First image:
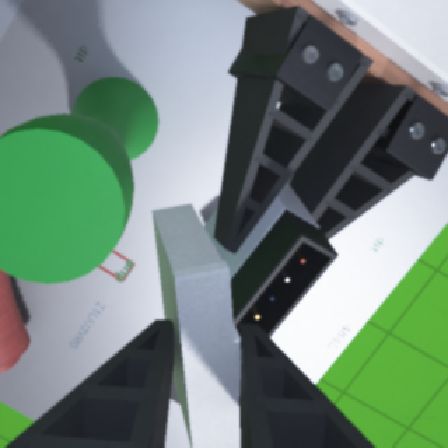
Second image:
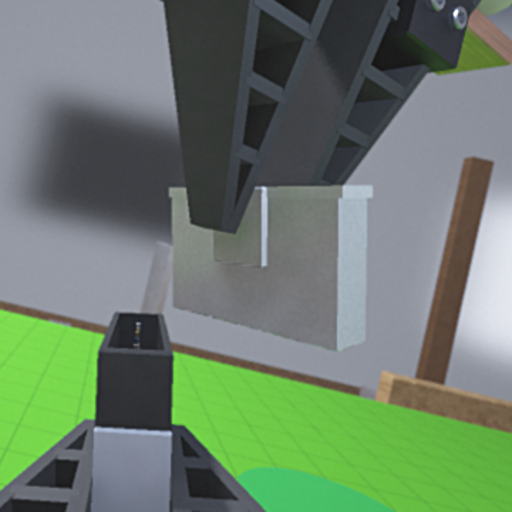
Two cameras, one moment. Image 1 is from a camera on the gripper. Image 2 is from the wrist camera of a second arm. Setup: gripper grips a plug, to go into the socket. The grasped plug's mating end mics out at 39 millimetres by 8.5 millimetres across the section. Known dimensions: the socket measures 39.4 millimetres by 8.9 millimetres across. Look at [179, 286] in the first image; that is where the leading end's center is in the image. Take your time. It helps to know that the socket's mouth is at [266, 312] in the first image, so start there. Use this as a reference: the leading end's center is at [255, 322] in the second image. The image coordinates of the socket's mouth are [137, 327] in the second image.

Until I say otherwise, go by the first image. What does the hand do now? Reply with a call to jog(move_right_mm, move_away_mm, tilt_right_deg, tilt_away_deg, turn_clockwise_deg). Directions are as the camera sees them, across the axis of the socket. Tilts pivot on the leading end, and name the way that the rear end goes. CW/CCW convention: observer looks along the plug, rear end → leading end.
jog(17.3, 15.6, -6, 2, 39)
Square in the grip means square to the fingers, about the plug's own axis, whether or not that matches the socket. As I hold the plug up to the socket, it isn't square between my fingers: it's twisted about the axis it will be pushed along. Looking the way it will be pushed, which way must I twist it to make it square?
Clockwise
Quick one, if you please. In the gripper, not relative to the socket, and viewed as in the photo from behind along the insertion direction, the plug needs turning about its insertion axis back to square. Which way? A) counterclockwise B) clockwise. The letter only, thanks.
B
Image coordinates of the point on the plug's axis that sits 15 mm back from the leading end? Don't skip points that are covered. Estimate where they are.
[195, 331]
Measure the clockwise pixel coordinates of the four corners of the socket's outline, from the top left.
[303, 241], [332, 258], [233, 377], [204, 364]
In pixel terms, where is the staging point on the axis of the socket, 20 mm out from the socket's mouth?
[294, 382]
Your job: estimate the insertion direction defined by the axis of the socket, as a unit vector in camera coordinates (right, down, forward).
[-0.12, -0.31, 0.94]
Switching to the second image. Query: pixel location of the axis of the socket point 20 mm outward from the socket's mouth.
[141, 223]
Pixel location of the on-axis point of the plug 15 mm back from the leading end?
[256, 246]
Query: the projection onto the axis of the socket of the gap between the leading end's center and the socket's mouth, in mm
1.5
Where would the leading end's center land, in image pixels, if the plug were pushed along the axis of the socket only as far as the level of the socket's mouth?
[255, 330]
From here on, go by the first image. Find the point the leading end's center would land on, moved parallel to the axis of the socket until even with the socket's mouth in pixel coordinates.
[179, 281]
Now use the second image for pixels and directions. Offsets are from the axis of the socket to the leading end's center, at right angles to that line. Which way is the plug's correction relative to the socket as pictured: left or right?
Left
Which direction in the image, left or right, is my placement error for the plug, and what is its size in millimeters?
Right, 22.6 mm
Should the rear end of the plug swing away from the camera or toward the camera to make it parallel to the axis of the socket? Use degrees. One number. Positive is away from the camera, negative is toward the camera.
6
